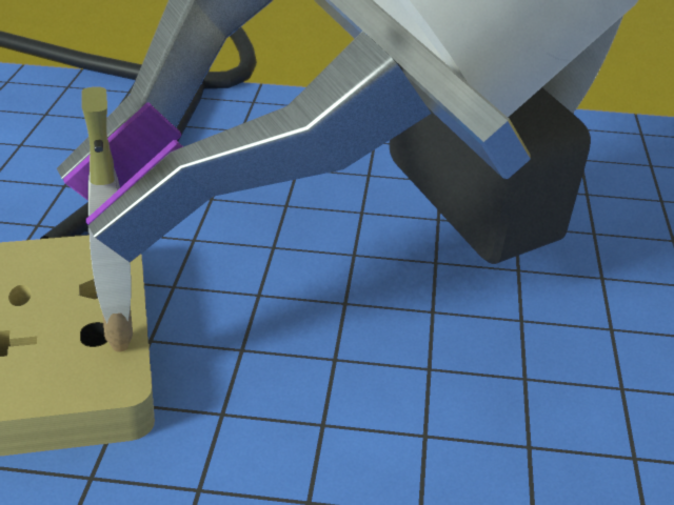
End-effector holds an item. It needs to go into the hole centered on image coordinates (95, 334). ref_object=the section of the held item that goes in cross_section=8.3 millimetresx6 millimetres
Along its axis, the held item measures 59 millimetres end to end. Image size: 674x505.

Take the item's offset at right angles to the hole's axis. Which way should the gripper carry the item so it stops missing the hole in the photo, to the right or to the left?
It should carry it to the left.
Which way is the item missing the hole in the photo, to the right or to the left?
It's missing it to the right.
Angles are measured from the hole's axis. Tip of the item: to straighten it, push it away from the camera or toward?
Away
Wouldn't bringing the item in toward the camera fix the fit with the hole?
No
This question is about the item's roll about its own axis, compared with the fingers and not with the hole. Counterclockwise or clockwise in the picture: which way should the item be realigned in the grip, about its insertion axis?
counterclockwise
